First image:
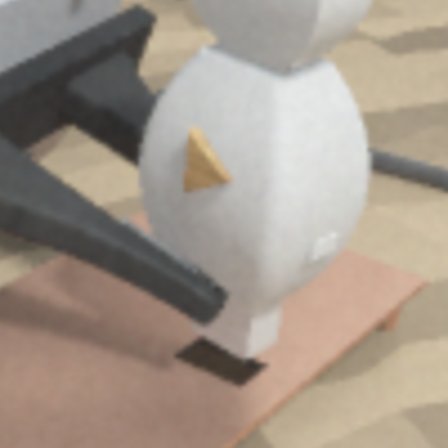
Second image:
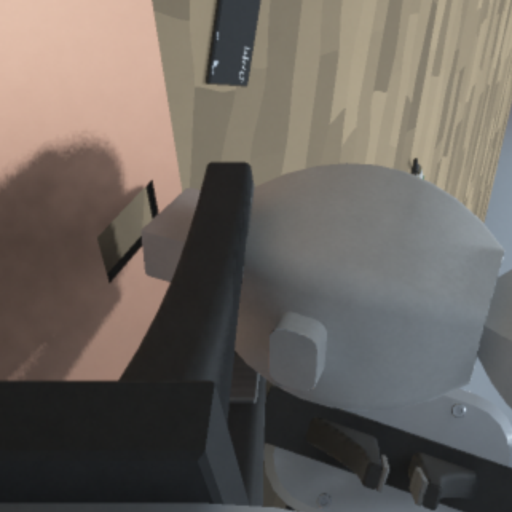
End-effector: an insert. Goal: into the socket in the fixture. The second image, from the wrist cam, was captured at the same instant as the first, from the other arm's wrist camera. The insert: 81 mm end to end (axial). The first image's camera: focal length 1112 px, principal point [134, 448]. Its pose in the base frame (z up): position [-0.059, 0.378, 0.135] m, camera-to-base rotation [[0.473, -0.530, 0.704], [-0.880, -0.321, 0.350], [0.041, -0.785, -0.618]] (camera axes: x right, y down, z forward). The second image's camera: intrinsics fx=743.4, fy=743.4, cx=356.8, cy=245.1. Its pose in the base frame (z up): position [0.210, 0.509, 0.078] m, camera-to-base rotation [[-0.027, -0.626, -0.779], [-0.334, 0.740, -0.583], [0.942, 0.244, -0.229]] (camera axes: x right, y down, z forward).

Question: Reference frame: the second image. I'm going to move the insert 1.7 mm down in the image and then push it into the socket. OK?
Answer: No. Roll the insert 8° counterclockwise, as seen from its back end. Then make that move, and push it straight in.

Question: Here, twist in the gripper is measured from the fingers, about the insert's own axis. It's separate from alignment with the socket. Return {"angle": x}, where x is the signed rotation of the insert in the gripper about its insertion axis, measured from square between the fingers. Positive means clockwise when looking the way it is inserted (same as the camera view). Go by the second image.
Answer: {"angle": 15}

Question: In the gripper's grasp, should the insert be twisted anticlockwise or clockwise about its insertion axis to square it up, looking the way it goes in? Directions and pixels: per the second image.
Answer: Anticlockwise
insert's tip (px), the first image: [232, 336]
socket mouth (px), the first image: [220, 361]
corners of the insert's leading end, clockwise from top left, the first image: [191, 328], [219, 314], [273, 344], [245, 360]
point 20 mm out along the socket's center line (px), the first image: [230, 272]
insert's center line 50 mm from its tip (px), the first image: [262, 87]
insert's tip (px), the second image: [165, 229]
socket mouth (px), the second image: [131, 230]
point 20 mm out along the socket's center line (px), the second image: [238, 259]
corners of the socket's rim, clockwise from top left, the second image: [152, 178], [161, 224], [109, 284], [96, 237]
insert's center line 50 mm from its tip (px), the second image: [455, 306]
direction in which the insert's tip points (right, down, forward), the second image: [-0.95, -0.24, 0.21]
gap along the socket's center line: 5.9 mm
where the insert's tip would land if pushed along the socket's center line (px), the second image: [135, 221]
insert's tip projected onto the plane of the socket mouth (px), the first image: [229, 361]
